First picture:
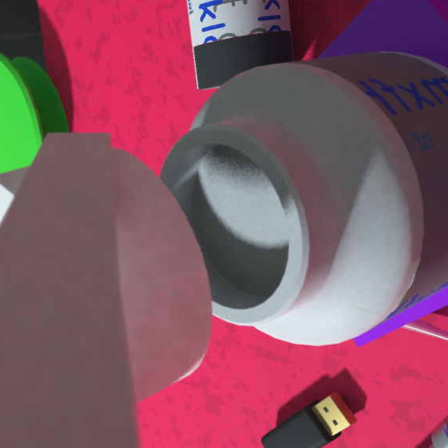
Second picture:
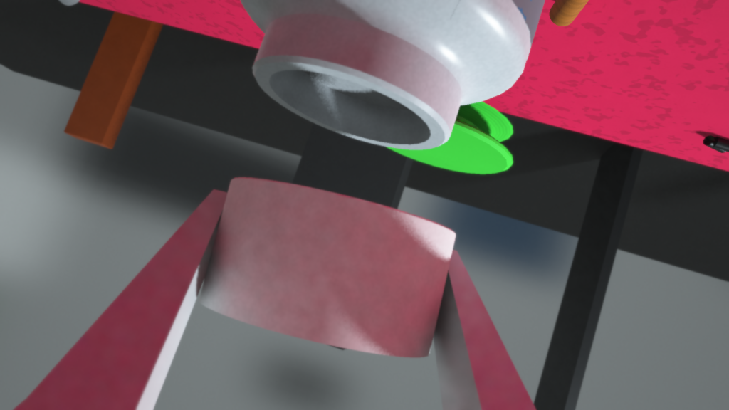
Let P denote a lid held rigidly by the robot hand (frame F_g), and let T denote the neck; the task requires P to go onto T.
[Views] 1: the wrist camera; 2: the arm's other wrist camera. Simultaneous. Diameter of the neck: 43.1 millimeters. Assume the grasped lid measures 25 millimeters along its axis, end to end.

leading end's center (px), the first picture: [129, 264]
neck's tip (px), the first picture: [220, 227]
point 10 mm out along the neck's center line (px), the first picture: [184, 239]
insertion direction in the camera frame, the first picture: [0.80, -0.22, 0.56]
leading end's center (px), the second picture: [344, 208]
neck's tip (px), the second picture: [349, 111]
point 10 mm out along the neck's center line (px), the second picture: [334, 155]
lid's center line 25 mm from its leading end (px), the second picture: [315, 323]
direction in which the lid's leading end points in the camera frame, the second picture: [0.23, -0.97, 0.11]
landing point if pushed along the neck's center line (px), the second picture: [371, 127]
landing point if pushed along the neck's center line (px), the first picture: [198, 241]

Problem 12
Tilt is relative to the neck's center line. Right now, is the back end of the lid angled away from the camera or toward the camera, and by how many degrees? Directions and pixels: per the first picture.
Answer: Away from the camera, 4.1 degrees

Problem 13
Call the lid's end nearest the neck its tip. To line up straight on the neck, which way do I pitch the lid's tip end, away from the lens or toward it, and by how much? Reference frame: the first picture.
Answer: Away from the lens, 4.1°

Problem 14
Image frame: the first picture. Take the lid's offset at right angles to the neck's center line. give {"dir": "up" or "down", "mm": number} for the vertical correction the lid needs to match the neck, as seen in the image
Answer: {"dir": "up", "mm": 1.4}

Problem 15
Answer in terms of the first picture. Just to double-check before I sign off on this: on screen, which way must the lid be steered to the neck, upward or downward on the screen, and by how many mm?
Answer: Upward, 1.4 mm

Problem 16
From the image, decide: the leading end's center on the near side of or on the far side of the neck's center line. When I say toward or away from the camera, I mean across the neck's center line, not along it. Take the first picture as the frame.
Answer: far side

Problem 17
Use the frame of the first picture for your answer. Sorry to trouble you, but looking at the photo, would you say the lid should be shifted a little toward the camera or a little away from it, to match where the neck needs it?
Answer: toward

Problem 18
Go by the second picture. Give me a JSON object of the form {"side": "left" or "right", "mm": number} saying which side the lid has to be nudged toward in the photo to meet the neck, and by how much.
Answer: {"side": "left", "mm": 5.6}

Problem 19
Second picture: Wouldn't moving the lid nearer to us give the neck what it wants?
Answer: Yes

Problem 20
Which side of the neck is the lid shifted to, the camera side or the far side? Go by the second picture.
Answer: The far side, 5.9 mm.
